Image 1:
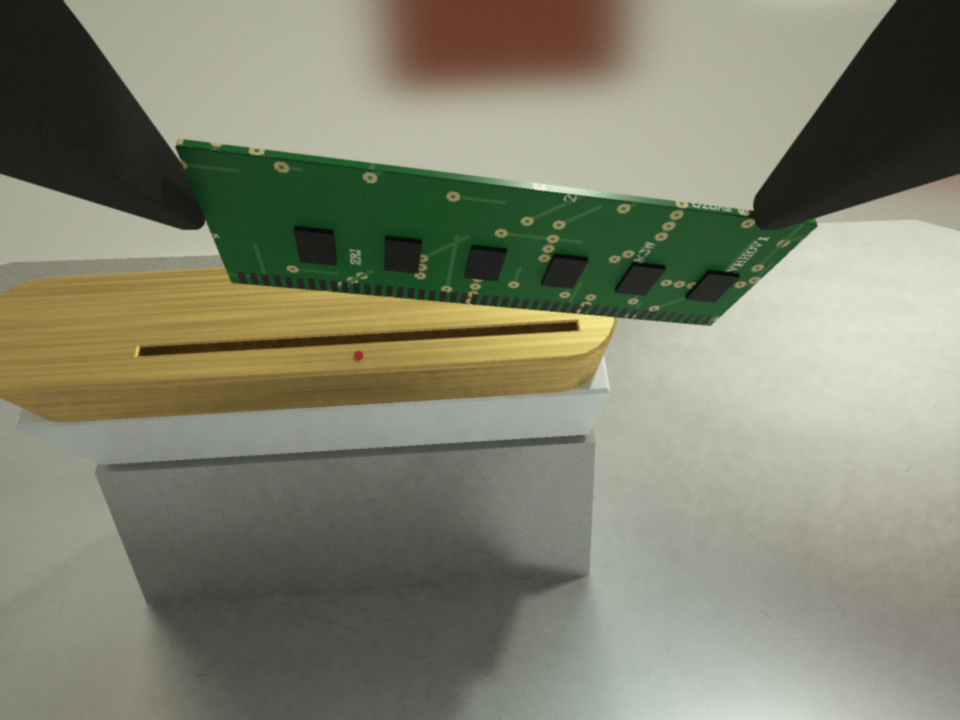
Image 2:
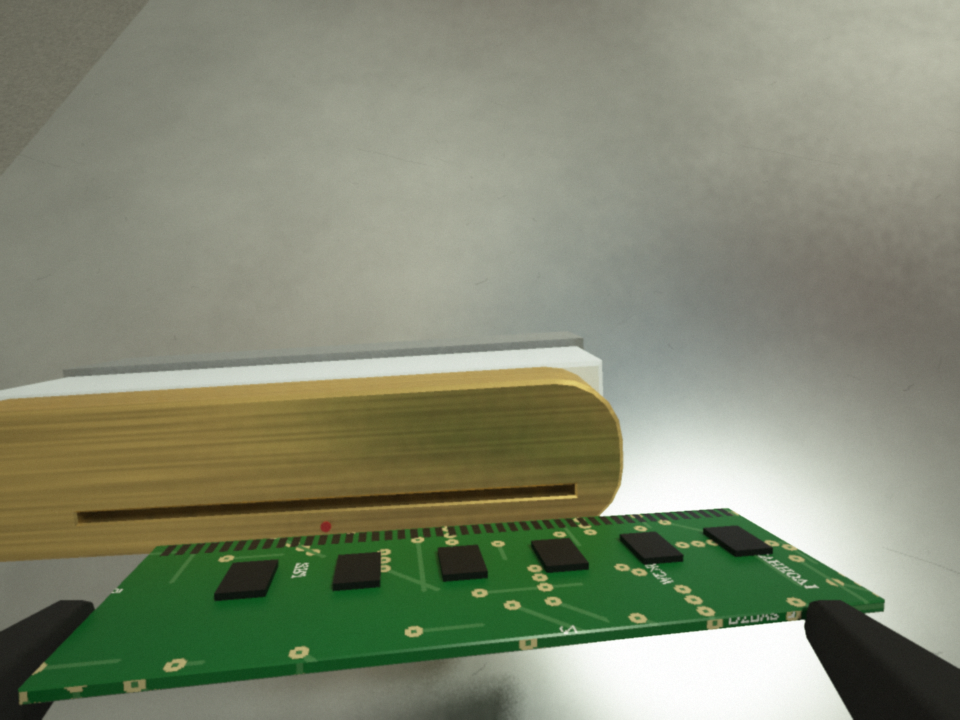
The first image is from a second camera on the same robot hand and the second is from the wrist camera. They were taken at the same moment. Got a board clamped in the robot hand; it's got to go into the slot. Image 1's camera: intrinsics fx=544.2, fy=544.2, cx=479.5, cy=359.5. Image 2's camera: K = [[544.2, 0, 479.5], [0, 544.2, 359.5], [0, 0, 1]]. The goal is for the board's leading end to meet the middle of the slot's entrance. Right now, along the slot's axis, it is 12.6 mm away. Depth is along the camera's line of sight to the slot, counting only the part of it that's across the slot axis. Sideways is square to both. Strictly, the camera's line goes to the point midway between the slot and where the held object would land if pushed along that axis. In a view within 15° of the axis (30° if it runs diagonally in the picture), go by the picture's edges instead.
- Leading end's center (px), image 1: (486, 303)
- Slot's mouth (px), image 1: (359, 338)
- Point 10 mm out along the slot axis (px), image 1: (349, 314)
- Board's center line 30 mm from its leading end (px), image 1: (522, 193)
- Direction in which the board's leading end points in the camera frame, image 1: [-0.17, 0.45, 0.88]
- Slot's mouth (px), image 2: (324, 504)
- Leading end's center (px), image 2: (467, 529)
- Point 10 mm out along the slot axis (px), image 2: (306, 527)
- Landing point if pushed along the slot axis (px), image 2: (469, 500)
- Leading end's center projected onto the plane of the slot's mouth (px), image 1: (486, 333)
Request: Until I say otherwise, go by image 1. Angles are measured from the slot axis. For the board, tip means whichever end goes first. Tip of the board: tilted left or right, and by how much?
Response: Left by 10°
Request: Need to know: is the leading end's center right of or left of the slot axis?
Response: Right
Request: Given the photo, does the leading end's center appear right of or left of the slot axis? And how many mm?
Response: Right, 26.9 mm
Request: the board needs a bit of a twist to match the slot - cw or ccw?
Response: ccw
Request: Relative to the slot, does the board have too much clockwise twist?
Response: Yes.
